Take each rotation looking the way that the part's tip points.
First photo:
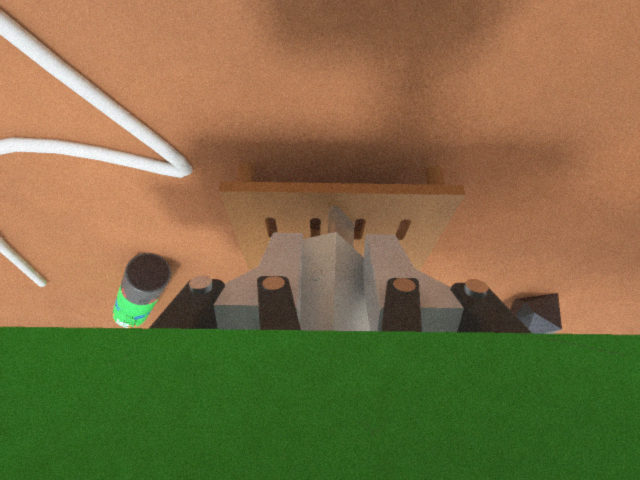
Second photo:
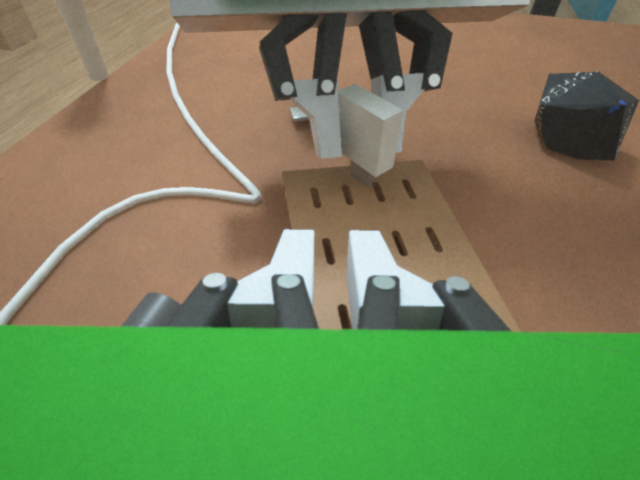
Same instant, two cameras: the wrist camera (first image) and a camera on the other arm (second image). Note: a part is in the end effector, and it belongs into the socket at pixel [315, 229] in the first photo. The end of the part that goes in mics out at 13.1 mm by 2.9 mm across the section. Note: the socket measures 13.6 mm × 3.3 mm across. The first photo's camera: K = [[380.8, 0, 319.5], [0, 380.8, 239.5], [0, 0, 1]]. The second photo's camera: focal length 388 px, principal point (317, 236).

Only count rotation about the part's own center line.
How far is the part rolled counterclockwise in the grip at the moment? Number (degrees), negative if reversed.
30
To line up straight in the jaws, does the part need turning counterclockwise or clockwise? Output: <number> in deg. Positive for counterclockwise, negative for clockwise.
-30
